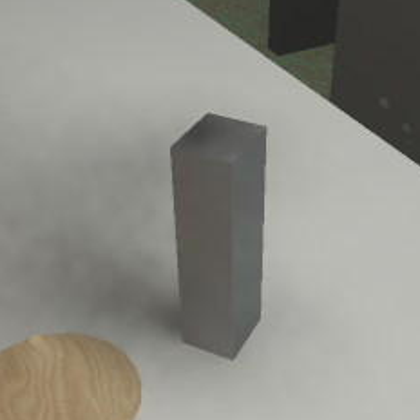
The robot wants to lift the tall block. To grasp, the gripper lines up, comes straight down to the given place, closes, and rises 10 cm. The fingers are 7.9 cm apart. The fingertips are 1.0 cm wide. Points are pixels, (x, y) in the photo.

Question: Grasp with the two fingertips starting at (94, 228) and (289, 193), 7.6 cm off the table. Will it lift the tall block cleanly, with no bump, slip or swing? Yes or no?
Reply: No
